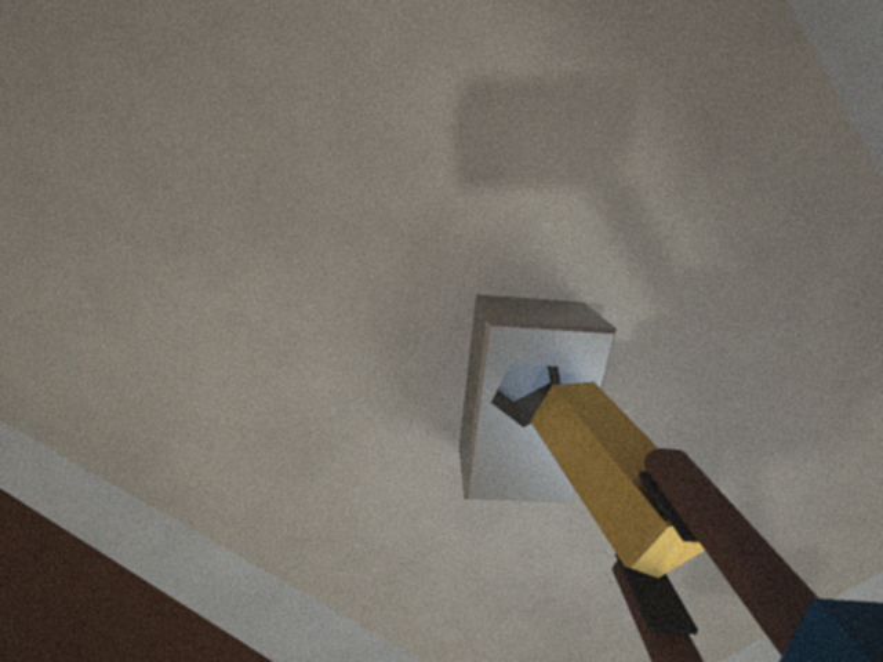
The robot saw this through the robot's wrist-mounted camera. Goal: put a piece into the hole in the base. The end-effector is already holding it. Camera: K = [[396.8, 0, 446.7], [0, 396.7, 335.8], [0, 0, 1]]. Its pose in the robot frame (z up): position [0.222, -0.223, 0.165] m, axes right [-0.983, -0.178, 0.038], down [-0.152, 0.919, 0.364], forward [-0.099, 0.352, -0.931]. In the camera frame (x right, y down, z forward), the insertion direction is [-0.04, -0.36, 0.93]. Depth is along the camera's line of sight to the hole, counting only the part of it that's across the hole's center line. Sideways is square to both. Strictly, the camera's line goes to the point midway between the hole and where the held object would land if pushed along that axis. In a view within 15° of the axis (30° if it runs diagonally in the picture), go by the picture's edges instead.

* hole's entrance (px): (529, 394)
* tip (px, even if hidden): (564, 406)
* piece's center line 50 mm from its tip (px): (637, 499)
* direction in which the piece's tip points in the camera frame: [-0.27, -0.49, 0.83]
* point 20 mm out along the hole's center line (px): (540, 418)
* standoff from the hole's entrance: 7.2 mm
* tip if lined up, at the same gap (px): (533, 402)
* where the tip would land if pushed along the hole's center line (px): (559, 398)

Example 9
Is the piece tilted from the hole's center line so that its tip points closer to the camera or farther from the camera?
closer

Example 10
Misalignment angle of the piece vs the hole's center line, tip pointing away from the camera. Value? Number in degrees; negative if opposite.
-15

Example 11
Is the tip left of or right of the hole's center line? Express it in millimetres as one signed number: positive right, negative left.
11.2

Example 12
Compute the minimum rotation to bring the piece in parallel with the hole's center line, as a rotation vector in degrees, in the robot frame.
[7, 15, 0]

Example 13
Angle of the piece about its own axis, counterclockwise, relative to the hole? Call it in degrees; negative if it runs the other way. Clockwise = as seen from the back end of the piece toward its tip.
0

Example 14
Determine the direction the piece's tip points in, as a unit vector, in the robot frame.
[0.26, -0.12, -0.96]

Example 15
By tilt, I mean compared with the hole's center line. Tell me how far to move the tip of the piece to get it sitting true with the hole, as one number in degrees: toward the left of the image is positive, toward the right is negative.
-7°

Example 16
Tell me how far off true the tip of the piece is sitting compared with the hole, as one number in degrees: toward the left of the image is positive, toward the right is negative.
7°

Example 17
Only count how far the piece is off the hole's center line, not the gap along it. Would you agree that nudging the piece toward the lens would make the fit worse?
No

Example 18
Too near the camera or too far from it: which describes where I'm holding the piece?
Too far from it.
